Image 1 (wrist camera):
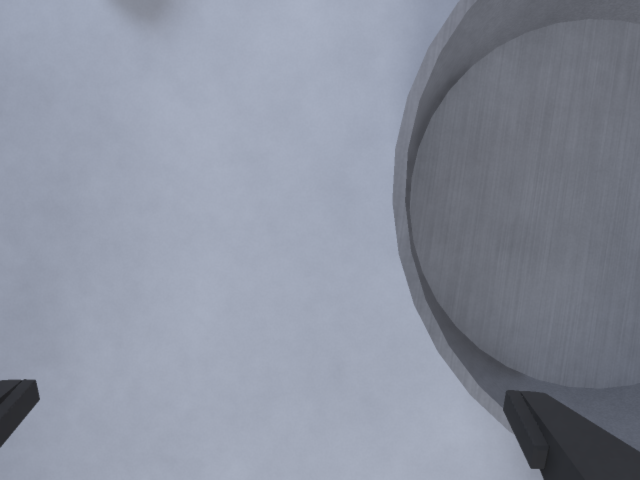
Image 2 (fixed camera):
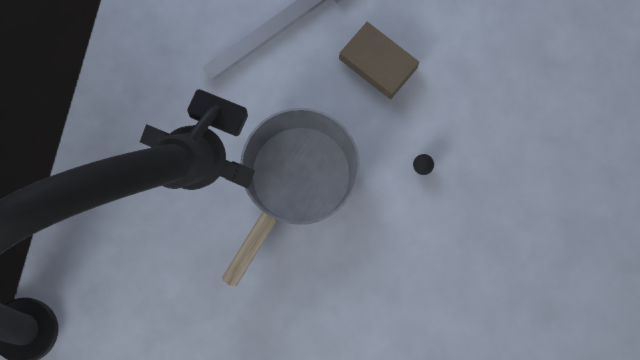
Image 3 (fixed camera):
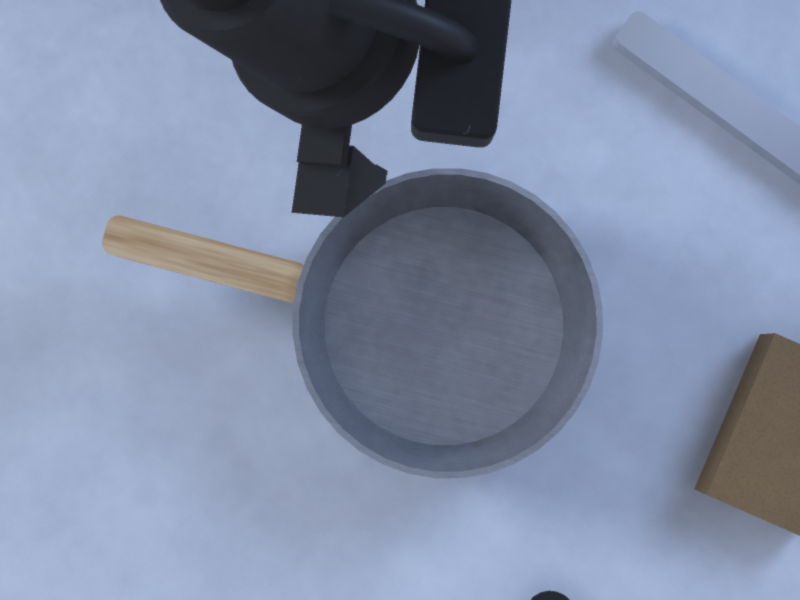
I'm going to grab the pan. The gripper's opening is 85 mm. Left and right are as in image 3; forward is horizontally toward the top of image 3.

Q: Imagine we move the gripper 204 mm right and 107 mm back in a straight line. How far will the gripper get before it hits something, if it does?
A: All the way
